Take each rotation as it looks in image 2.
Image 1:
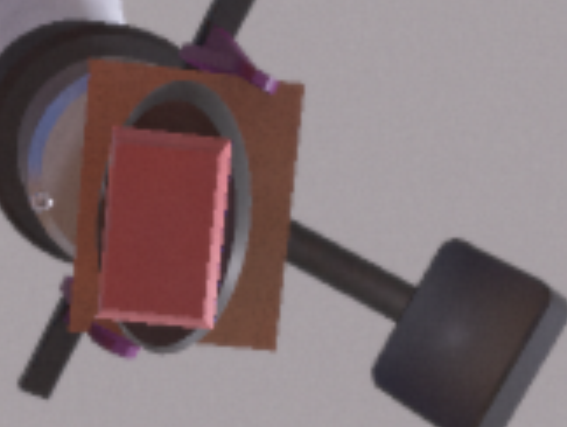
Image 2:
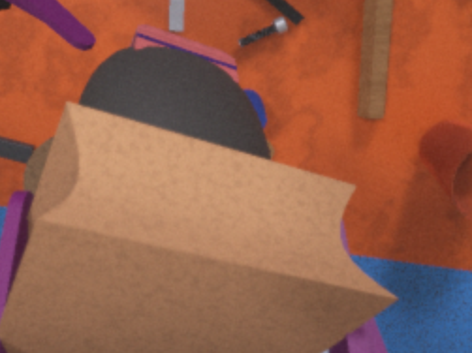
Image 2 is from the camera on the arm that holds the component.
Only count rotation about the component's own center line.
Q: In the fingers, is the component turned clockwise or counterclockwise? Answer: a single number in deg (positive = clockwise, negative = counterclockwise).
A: 22
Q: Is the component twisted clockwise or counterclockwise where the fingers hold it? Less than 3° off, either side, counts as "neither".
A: Clockwise
